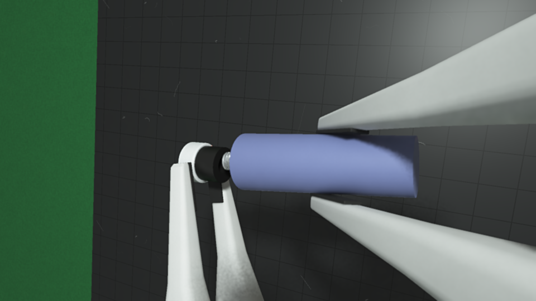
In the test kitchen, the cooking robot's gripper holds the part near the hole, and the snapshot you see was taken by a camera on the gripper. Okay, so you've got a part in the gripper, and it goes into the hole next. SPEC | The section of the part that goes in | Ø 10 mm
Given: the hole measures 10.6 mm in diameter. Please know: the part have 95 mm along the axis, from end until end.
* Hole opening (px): (223, 165)
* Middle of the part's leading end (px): (227, 161)
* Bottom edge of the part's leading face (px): (226, 169)
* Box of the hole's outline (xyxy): [218, 155, 229, 174]
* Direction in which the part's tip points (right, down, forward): [-0.88, -0.01, 0.48]
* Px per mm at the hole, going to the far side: 1.0
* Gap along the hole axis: 6.0 mm
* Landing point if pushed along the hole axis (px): (218, 160)

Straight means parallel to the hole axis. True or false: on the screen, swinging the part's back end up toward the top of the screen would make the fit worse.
True

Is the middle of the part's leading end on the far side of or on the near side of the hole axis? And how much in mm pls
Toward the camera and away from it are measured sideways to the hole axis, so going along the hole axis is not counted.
Near side, 5.9 mm

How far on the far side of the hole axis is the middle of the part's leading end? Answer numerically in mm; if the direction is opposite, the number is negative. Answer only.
-5.9
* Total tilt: 3°
